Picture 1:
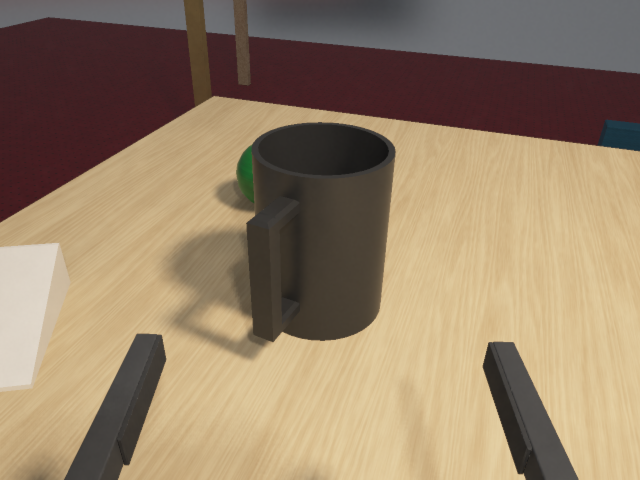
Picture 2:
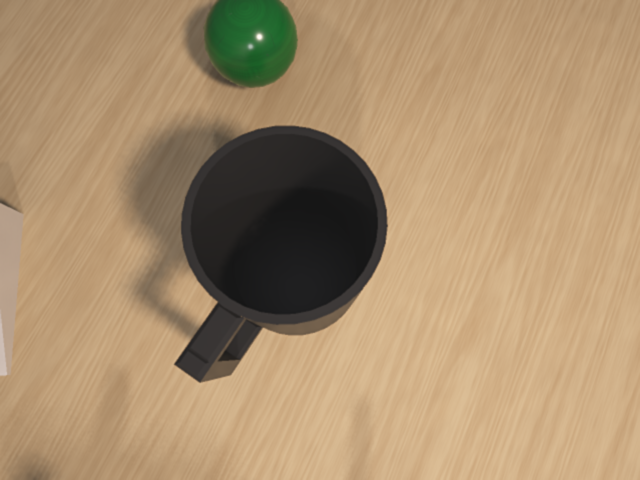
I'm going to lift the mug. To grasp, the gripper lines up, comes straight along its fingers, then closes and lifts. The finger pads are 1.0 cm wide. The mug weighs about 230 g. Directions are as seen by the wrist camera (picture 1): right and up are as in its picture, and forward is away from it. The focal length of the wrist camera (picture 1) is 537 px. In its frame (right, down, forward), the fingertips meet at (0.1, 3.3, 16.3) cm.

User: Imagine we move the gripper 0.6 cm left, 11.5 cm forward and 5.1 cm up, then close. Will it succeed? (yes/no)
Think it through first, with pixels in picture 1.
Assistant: Open fingertips: (217, 204) and (405, 208)
Their height above the table: 7.7 cm
Way in: clear.
The fingers overlap it by 4.1 cm from their tips.
Width at the pads: 6.5 cm
Once gripped, the pads press on it head-on.
Weight: about 230 g
Center of mass: (316, 244)
The pads can hold that.
Answer: yes

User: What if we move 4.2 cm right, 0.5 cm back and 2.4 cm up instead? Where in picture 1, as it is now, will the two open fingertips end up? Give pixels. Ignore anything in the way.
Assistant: (302, 268) and (634, 275)

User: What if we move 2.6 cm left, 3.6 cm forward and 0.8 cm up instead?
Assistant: (121, 305) and (384, 311)

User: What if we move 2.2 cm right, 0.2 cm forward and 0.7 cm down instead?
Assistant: (237, 368) and (554, 375)

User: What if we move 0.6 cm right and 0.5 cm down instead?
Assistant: (184, 361) and (505, 369)

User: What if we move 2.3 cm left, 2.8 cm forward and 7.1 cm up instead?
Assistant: (120, 131) and (394, 137)

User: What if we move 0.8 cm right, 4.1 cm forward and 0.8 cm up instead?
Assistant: (217, 304) and (473, 310)

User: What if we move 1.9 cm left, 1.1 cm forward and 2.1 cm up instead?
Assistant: (115, 274) and (416, 281)
